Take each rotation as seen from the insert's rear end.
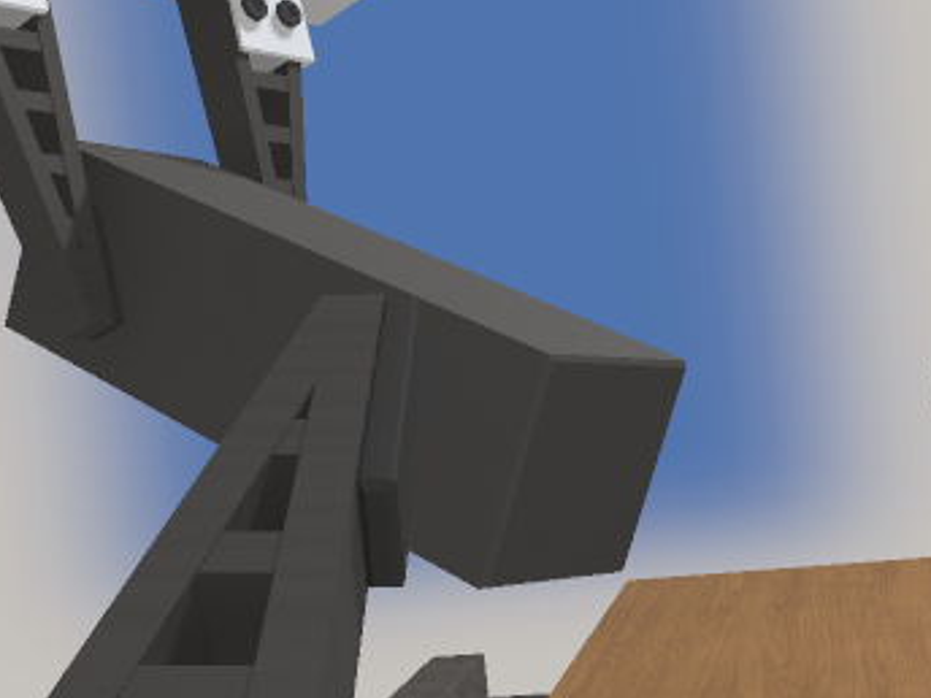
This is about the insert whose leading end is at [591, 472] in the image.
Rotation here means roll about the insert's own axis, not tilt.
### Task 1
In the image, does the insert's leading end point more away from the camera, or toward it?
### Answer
Toward
